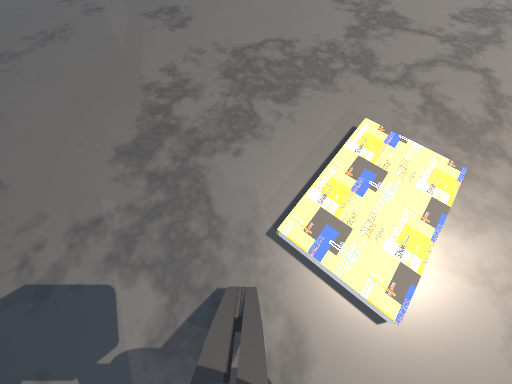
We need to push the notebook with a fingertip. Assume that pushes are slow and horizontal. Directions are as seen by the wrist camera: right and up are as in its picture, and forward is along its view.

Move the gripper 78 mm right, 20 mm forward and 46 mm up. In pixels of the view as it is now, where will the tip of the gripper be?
[354, 214]

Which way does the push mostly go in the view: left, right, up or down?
right

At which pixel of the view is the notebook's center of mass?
[374, 199]

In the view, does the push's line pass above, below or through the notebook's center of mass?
Through it

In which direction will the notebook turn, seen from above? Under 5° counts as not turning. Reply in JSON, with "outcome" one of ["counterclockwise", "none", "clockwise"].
{"outcome": "none"}
